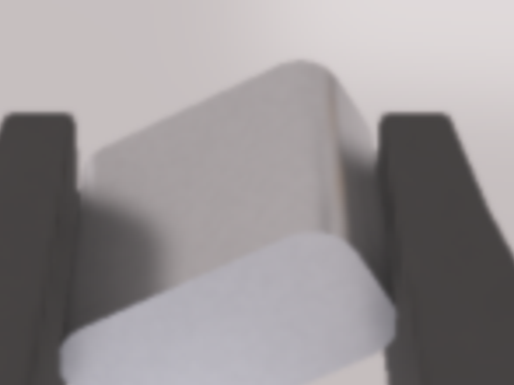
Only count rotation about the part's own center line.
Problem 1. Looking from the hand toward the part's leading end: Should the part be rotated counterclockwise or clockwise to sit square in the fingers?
clockwise
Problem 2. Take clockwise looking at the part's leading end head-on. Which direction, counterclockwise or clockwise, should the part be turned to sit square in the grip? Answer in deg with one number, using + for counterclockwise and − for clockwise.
30
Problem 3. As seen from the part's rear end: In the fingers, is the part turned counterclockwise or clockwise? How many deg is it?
counterclockwise, 30 deg
